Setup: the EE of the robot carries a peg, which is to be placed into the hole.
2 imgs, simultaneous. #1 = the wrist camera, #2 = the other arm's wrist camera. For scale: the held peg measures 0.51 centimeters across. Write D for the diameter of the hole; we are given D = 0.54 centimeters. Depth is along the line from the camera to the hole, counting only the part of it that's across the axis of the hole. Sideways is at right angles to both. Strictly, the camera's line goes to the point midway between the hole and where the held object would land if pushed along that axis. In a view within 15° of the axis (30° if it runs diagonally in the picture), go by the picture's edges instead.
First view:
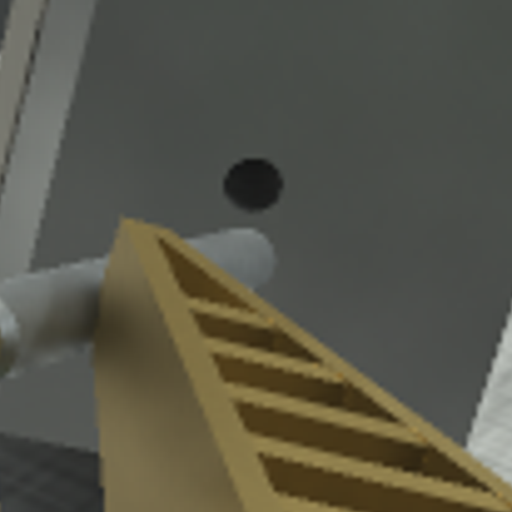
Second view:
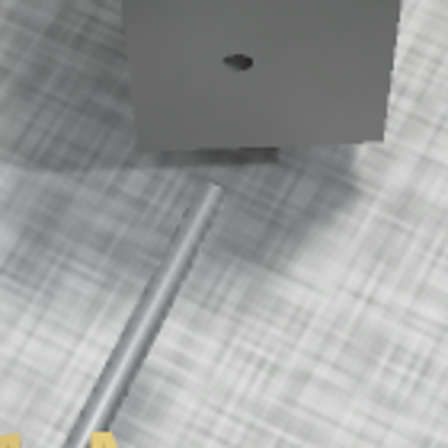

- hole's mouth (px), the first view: [253, 185]
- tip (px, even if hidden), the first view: [245, 258]
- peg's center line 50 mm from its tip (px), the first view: [75, 308]
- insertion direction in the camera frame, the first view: [0.04, -0.30, 0.95]
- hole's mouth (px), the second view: [237, 63]
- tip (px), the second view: [213, 190]
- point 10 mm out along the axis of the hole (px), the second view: [239, 114]
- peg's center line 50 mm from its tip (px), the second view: [88, 433]
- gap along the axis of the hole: 25.1 mm
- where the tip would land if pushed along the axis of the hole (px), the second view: [208, 58]
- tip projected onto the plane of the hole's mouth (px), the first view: [207, 156]

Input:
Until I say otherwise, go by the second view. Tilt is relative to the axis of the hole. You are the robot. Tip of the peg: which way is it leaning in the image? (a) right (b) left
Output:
a

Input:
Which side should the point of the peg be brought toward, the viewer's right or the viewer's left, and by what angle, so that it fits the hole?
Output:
The viewer's left, 23°

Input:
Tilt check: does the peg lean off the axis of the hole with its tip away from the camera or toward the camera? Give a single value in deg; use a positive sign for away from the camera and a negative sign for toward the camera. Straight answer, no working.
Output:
14

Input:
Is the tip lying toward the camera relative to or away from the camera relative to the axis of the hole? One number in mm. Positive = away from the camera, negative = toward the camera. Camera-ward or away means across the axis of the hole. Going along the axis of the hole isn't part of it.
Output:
-1.8

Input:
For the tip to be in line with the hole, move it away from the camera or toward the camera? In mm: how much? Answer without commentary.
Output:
away, 1.8 mm

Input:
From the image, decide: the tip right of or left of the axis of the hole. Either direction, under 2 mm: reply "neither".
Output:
left

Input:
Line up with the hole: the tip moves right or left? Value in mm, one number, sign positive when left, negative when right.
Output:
-4.8
